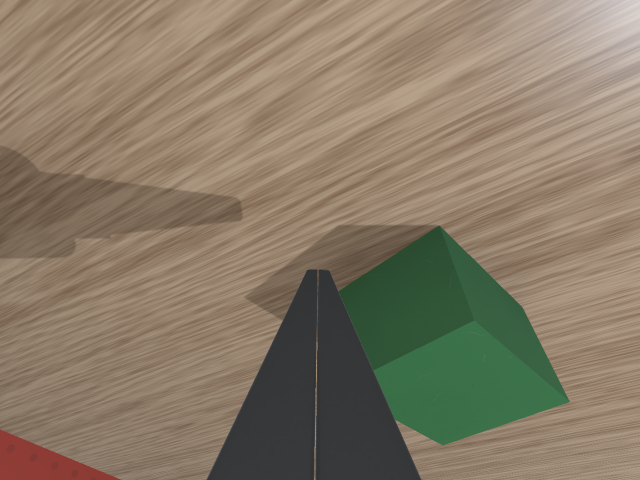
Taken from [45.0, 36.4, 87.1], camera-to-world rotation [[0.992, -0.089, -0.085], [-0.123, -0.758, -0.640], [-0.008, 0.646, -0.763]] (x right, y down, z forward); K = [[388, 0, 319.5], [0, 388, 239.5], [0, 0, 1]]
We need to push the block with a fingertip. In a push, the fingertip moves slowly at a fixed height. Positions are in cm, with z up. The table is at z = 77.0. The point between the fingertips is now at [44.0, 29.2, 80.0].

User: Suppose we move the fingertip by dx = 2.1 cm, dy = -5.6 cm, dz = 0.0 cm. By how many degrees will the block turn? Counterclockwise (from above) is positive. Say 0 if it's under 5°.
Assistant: 33

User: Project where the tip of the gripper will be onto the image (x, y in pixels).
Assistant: [397, 384]
